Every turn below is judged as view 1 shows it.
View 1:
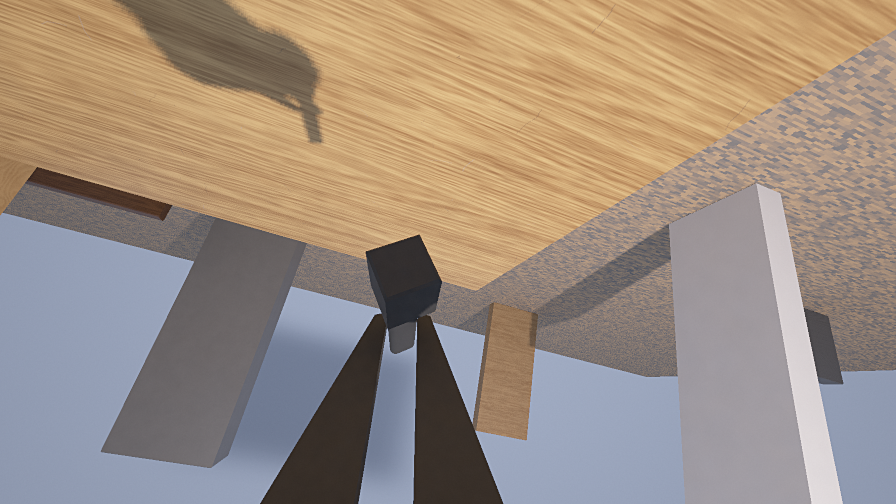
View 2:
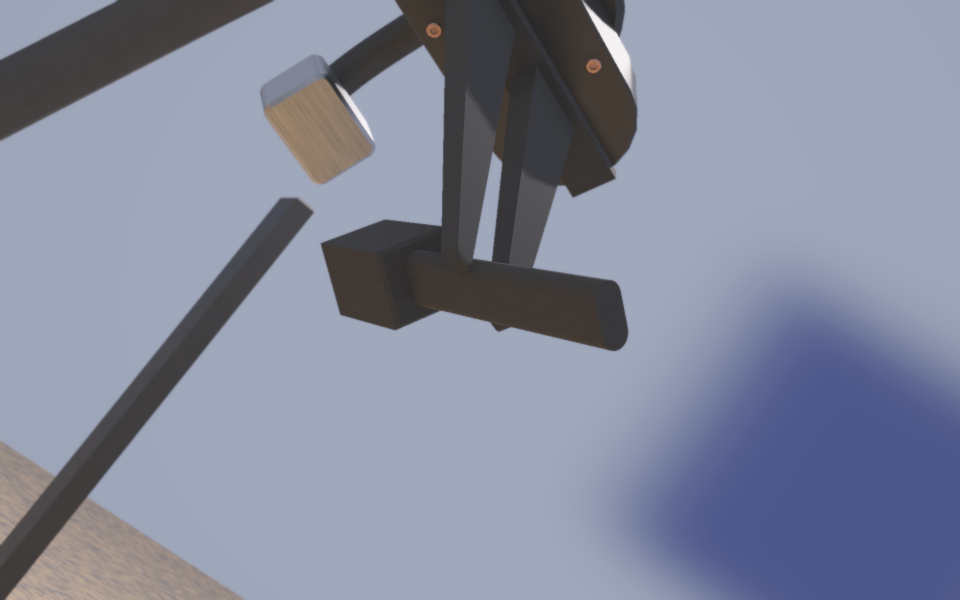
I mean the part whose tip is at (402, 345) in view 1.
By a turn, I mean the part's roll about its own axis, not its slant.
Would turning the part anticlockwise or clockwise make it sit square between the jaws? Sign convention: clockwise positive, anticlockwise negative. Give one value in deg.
24
